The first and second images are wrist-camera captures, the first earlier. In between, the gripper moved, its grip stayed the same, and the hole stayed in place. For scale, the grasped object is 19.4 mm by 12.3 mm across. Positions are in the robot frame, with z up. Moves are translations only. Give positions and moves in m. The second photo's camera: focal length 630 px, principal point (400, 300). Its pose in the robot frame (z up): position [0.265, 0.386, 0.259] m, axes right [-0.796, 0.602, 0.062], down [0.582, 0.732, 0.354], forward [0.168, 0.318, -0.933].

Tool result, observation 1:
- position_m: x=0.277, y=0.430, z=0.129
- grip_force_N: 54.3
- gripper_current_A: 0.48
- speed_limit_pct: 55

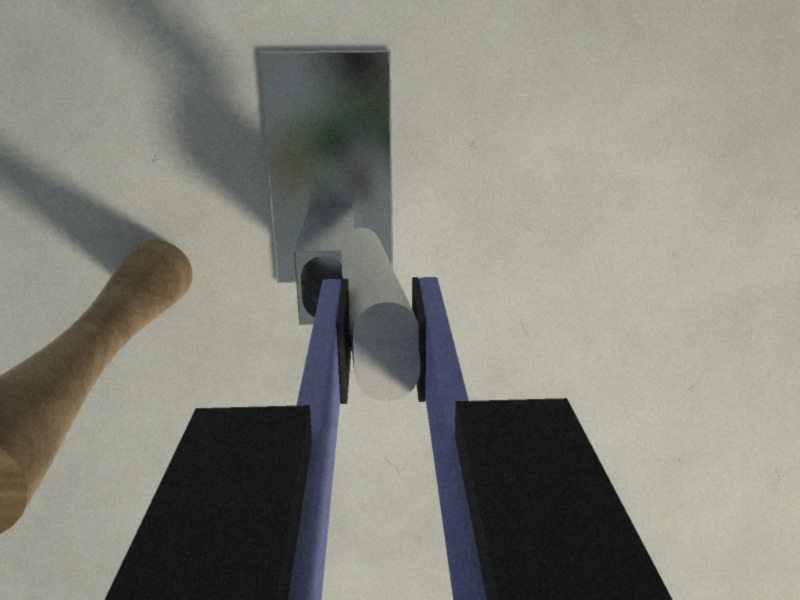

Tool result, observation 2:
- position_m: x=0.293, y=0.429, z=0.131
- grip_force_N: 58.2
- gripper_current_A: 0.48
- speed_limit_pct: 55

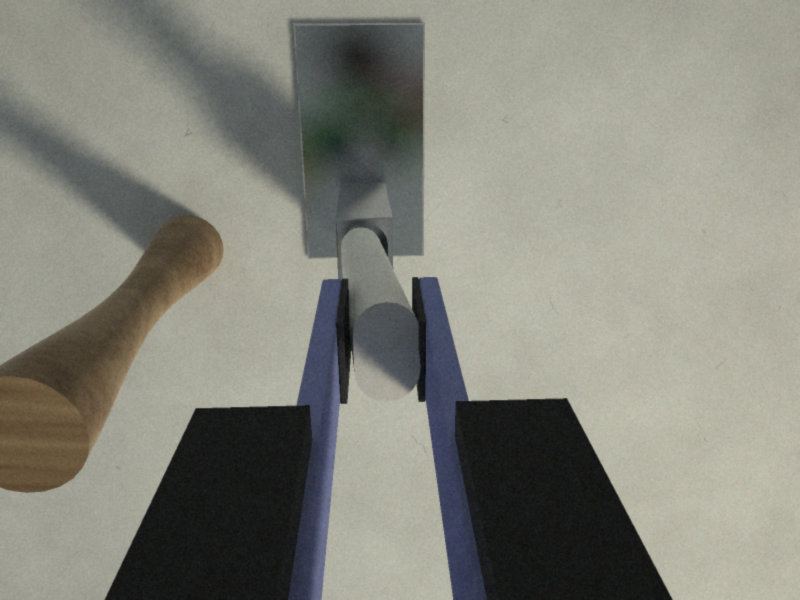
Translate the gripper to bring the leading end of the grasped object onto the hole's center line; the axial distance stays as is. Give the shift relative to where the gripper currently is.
x=0.000, y=0.002, z=0.000
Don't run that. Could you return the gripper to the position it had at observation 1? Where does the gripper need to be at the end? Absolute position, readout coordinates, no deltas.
x=0.277, y=0.430, z=0.129
